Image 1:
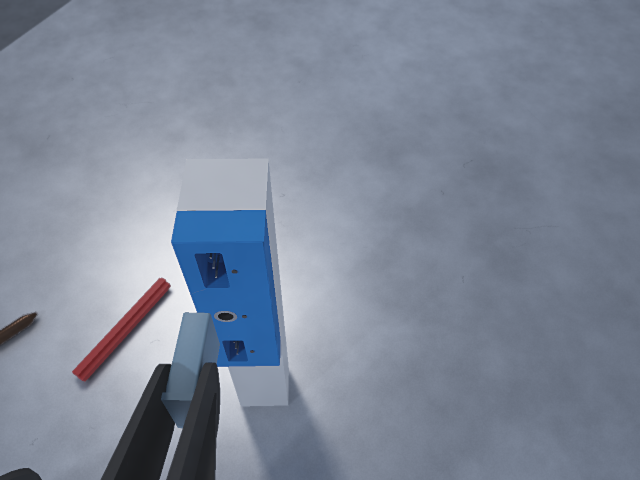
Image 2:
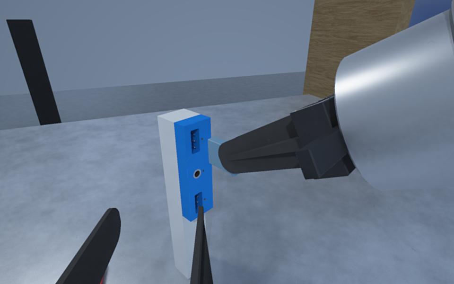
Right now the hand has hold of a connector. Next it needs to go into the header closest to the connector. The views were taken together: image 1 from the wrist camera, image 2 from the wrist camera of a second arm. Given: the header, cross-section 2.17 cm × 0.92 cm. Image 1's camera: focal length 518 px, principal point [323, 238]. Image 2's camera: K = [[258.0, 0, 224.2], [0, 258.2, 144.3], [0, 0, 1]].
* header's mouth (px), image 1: [213, 271]
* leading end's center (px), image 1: [202, 328]
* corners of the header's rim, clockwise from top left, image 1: [193, 253], [221, 253], [230, 287], [204, 288]
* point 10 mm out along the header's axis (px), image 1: [209, 296]
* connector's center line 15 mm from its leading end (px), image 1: [193, 373]
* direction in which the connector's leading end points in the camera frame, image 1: [0.03, -0.78, 0.63]
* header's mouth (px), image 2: [195, 141]
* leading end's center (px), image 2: [212, 149]
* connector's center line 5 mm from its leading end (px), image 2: [216, 151]
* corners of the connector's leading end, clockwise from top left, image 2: [207, 139], [215, 136], [216, 159], [208, 163]
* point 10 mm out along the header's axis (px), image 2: [203, 144]
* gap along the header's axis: 22 mm
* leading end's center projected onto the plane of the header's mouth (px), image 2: [194, 142]
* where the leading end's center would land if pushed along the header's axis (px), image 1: [209, 271]

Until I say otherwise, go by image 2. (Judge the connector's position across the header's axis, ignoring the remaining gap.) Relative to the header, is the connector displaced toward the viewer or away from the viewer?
Toward the viewer

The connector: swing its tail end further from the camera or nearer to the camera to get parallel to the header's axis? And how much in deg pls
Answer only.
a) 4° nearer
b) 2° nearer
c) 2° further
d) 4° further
d

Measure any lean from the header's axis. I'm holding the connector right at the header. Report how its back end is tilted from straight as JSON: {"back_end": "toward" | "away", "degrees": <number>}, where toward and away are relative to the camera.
{"back_end": "toward", "degrees": 4}
